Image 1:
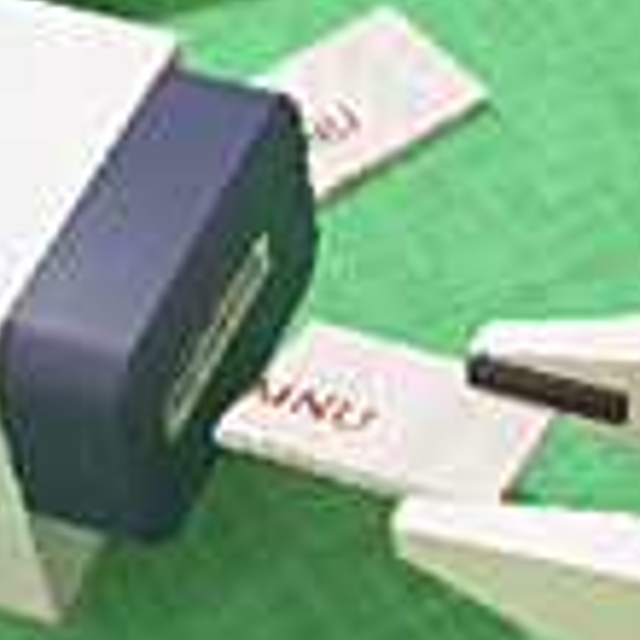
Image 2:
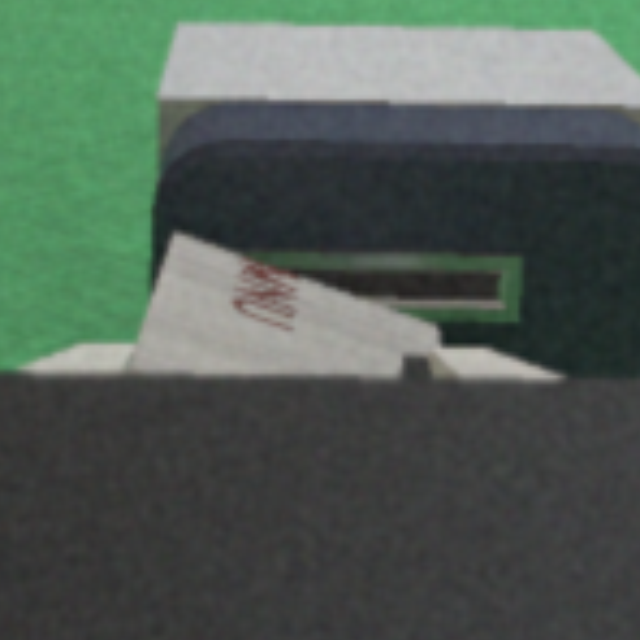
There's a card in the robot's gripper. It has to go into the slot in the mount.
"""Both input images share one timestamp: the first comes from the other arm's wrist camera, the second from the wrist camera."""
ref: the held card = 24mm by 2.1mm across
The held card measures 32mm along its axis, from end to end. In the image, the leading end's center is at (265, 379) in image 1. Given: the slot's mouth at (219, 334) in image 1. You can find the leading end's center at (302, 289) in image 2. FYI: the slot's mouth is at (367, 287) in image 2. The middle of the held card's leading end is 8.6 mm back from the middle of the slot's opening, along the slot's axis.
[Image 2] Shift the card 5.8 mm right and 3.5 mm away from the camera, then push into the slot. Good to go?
Not yet. Tilt the card's rear end 2.3 degrees right, pivoting on its leading end. Turn it 18.6 degrees counterclockwise, as seen from its rear end. Then make that move, and guide it straight in.
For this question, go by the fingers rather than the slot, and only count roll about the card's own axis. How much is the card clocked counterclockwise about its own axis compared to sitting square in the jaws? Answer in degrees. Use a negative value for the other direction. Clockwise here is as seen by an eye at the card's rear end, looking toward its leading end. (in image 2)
-18.6
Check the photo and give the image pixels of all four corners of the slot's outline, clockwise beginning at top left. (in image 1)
(260, 250), (262, 265), (176, 422), (173, 408)
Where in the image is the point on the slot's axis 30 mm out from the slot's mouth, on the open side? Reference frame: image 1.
(465, 398)
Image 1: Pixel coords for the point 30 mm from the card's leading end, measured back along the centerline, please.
(513, 451)
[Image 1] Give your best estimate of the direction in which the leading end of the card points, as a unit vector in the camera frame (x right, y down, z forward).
[-0.94, -0.26, 0.21]
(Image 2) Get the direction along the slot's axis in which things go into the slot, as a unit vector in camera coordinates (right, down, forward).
[-0.03, -0.19, 0.98]
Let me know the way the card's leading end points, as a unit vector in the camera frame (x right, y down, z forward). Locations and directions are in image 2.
[0.02, -0.17, 0.99]
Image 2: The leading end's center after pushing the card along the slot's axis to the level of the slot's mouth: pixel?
(300, 258)
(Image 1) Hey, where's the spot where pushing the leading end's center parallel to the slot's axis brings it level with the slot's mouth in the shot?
(194, 360)
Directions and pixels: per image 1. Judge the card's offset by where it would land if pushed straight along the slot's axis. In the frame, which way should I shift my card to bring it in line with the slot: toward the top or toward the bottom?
top
